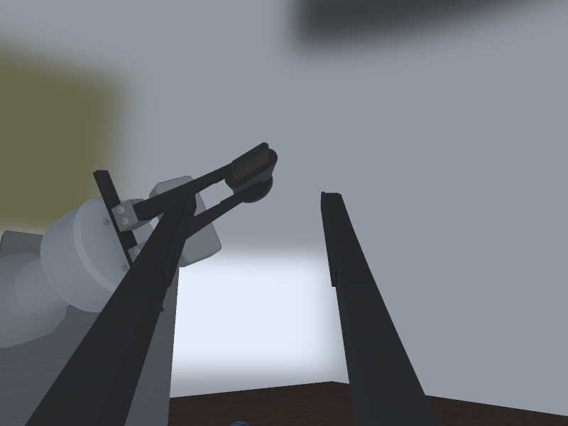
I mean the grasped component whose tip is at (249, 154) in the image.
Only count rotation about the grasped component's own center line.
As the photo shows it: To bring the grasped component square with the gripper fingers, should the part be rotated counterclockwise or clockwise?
Clockwise
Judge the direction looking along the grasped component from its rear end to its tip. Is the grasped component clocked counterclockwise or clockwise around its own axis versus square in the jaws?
Clockwise
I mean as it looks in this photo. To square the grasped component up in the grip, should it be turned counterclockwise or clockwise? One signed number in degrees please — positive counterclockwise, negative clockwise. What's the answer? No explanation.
-9.4
